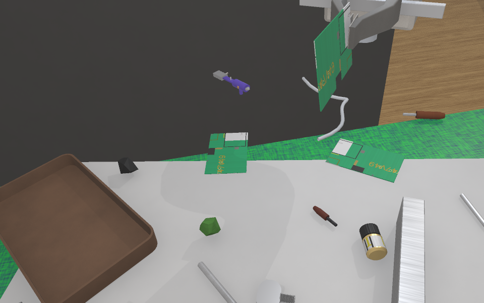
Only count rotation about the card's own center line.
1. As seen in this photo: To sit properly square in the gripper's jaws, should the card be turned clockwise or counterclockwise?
clockwise
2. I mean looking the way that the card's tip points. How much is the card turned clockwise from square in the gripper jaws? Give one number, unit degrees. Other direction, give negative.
8
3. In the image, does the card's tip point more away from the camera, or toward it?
toward
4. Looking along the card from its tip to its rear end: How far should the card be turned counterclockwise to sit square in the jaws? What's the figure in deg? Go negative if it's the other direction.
-8
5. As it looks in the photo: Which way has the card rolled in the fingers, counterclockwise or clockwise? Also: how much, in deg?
8° counterclockwise
